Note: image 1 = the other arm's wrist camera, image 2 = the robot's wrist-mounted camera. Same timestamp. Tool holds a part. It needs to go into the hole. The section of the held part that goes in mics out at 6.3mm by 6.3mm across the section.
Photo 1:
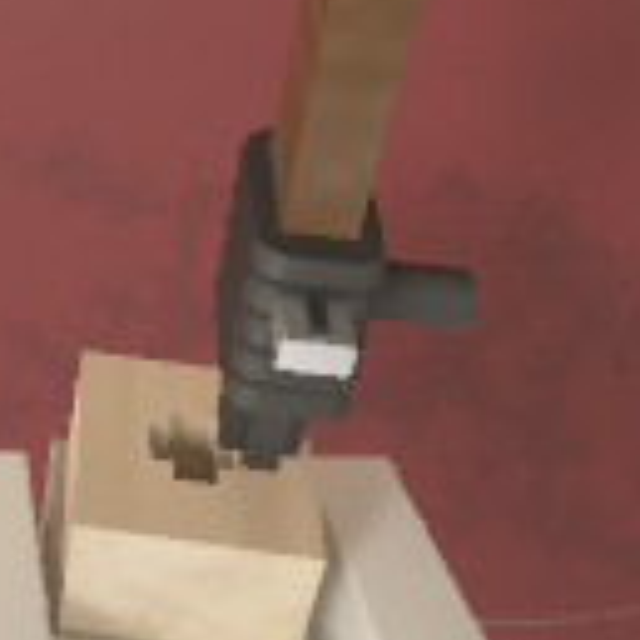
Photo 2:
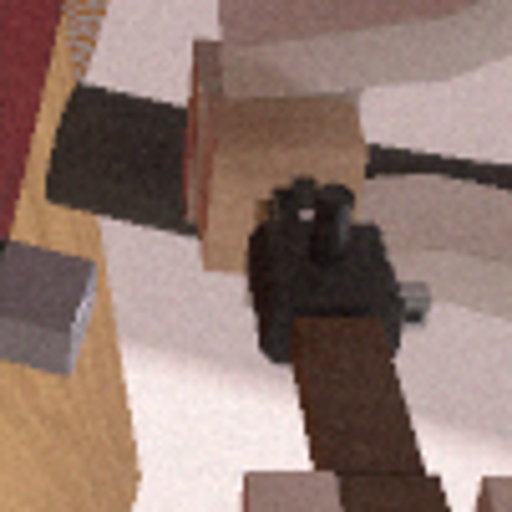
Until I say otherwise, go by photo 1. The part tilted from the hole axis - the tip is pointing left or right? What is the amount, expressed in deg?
right, 1°

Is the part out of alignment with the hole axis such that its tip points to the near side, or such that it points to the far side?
far side

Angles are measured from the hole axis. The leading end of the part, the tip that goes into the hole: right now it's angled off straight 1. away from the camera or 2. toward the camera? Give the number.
1

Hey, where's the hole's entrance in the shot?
(194,447)

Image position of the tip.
(255,439)

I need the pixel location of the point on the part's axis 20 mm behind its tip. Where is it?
(301,240)

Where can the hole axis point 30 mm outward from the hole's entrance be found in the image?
(260,135)

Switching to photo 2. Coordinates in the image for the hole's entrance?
(283,212)

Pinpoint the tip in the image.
(299,197)

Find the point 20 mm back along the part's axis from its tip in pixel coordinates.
(327,308)

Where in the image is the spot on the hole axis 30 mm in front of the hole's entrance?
(315,383)

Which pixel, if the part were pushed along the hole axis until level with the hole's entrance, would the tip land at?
(297,183)

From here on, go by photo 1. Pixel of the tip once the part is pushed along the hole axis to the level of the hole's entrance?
(249,466)
